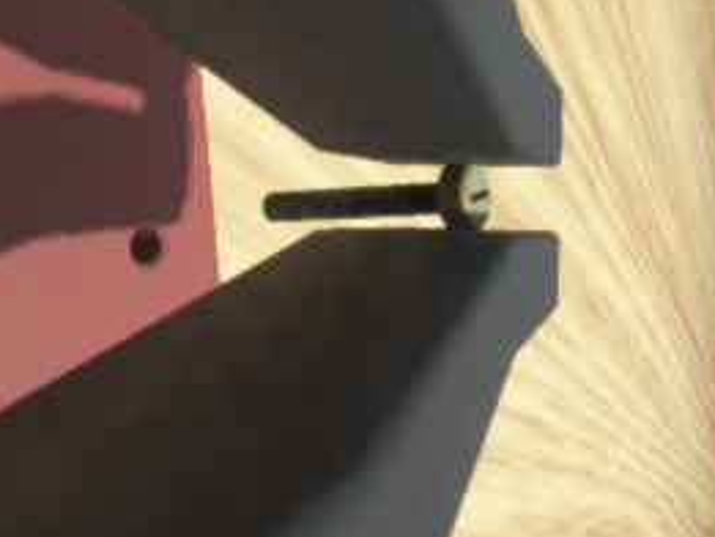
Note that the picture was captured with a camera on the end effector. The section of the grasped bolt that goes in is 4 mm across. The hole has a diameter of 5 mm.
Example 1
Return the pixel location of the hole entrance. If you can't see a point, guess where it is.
x=149, y=245
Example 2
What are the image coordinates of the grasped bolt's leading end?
x=271, y=207
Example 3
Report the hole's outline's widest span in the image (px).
38 px
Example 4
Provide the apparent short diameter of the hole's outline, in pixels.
31 px
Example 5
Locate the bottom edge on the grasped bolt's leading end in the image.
x=271, y=222
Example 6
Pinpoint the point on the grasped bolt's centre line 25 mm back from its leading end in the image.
x=449, y=197
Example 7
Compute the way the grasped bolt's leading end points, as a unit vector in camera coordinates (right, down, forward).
[-0.92, 0.04, 0.39]
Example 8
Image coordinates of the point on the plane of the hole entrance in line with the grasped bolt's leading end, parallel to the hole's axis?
x=171, y=205
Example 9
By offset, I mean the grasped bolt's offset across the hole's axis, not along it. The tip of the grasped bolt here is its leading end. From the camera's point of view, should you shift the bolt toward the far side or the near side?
The near side
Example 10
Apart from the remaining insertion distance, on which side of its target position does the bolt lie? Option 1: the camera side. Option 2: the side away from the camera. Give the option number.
2
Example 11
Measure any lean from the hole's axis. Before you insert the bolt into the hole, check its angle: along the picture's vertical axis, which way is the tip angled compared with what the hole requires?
Down
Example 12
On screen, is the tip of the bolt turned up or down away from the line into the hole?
down
